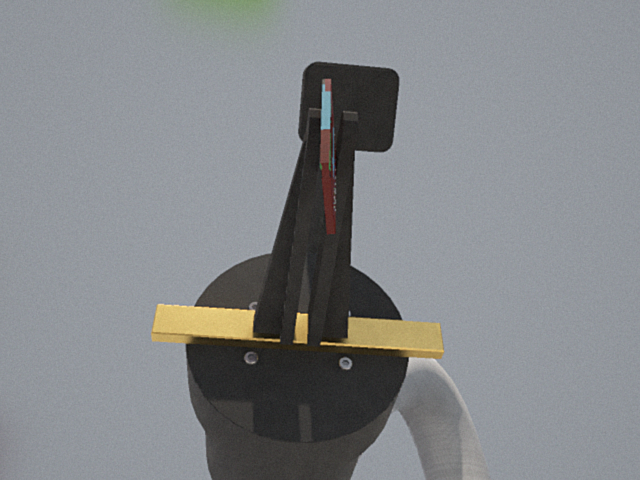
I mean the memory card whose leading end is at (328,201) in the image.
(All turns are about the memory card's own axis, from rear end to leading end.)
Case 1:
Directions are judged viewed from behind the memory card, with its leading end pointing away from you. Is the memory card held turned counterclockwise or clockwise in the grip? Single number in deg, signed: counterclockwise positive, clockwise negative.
-10.3
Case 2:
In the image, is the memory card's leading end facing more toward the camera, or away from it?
Toward
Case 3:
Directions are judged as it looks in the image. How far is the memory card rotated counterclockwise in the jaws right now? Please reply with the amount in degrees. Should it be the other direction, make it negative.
10.3
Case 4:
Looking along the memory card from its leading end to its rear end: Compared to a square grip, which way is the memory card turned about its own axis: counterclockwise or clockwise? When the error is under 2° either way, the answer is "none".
Counterclockwise
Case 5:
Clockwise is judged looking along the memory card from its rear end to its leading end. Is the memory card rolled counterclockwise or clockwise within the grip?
Clockwise
